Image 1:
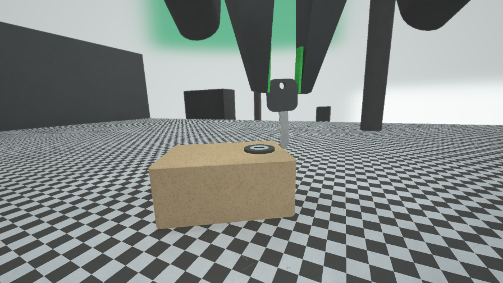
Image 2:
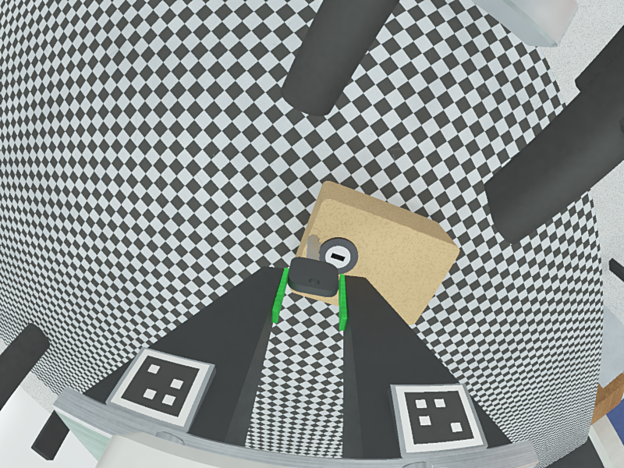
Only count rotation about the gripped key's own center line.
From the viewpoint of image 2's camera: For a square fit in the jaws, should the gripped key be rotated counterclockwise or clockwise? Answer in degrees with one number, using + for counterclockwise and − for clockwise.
+8

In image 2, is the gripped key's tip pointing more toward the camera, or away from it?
Away

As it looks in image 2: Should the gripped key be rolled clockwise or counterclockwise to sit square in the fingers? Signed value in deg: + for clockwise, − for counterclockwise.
-8

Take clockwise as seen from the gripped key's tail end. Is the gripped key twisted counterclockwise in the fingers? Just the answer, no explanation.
No
